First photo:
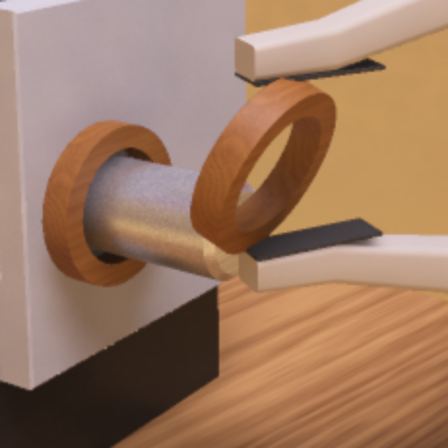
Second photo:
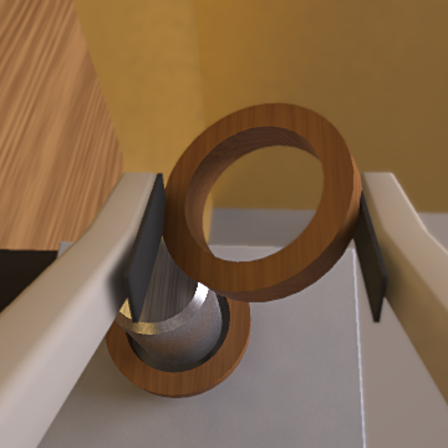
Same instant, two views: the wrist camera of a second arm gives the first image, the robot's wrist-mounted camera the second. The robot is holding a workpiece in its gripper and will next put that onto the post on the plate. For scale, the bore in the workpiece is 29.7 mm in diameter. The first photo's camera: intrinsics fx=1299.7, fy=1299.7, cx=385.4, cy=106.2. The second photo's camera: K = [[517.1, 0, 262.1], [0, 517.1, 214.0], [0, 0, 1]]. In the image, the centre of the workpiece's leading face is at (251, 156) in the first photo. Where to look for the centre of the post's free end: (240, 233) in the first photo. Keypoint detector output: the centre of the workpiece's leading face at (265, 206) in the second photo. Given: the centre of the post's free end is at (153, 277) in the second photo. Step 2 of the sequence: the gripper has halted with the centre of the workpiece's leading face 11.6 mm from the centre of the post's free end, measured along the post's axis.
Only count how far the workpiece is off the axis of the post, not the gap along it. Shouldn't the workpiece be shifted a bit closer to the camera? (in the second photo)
Yes
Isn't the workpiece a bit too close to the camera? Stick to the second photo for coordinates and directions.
No
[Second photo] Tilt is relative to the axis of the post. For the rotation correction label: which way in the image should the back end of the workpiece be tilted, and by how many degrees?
Right, 21°
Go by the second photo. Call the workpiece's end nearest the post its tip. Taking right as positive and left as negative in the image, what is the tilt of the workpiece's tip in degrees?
21°
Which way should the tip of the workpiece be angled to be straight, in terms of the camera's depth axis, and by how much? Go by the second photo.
Away from the camera, 6°
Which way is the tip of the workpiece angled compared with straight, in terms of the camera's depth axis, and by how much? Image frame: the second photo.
Toward the camera, 6°
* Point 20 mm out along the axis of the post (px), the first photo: (311, 249)
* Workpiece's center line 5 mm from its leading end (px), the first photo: (269, 167)
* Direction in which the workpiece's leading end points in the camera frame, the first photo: [-0.81, -0.50, 0.32]
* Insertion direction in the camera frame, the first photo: [-0.88, -0.15, 0.46]
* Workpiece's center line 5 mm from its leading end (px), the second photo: (256, 196)
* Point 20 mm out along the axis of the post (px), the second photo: (133, 242)
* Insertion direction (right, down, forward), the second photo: [0.00, 0.43, 0.90]
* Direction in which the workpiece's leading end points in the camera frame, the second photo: [0.37, 0.40, 0.83]
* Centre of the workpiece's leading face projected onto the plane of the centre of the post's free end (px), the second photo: (265, 229)
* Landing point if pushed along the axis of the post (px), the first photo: (209, 147)
